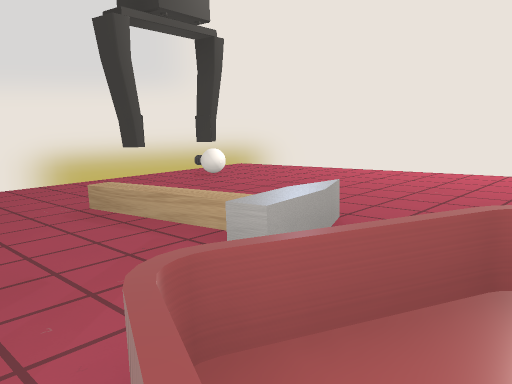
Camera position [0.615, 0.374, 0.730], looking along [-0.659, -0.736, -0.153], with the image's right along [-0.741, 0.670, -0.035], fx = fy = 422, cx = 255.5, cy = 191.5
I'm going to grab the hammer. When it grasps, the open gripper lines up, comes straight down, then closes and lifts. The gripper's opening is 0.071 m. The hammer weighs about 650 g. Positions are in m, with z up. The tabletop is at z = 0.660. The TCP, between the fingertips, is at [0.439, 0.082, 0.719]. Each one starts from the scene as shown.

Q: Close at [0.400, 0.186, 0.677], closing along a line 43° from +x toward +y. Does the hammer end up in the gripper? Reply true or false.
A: false

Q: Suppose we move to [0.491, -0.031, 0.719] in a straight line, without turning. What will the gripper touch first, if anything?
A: Nothing
